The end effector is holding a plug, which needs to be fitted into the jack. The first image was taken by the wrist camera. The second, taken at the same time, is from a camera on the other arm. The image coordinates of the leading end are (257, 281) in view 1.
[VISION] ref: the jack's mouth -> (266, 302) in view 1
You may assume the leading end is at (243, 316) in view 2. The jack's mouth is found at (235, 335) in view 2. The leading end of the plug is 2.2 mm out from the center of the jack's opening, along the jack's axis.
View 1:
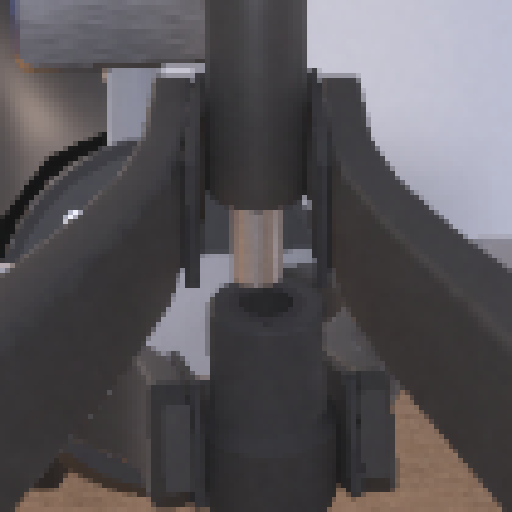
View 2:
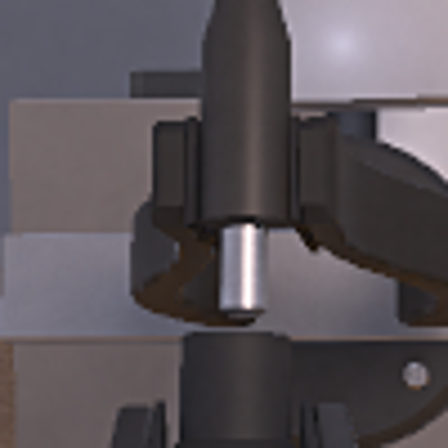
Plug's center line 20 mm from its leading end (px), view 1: (256, 110)
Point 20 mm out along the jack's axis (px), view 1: (265, 132)
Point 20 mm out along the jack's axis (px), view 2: (237, 169)
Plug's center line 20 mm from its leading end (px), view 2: (245, 150)
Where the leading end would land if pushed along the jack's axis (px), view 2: (243, 334)
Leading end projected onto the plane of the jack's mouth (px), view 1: (257, 298)
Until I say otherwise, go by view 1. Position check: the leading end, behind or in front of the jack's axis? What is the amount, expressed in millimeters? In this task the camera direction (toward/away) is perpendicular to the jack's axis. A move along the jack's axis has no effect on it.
0.8 mm behind
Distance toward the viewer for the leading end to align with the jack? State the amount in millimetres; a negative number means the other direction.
0.8
